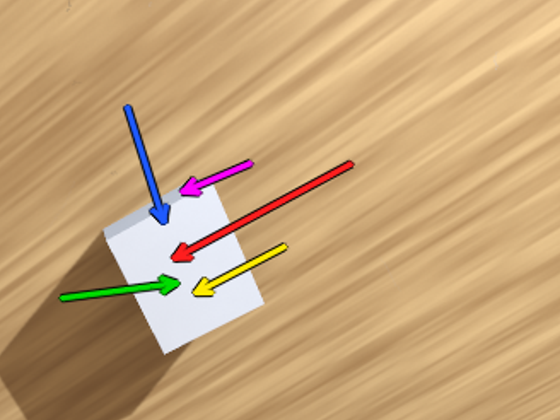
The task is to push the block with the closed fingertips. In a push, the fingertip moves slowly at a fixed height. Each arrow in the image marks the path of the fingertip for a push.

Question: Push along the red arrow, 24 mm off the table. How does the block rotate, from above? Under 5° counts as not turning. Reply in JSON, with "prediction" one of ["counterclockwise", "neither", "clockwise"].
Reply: {"prediction": "counterclockwise"}
